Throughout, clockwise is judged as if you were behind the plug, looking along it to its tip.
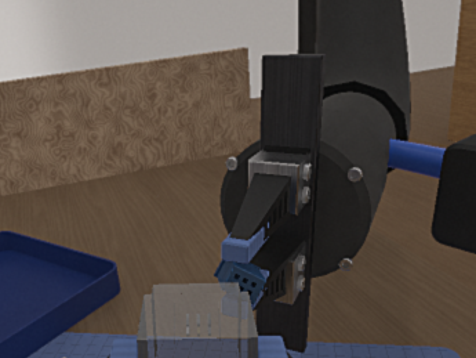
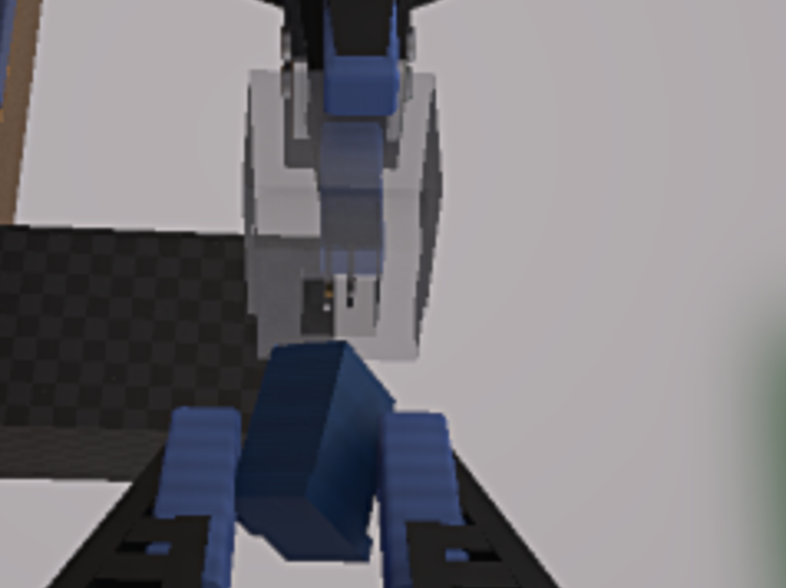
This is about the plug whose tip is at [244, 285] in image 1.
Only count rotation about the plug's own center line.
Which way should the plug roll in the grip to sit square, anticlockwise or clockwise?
clockwise
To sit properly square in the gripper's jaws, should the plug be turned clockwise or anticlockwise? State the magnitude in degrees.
29 degrees clockwise
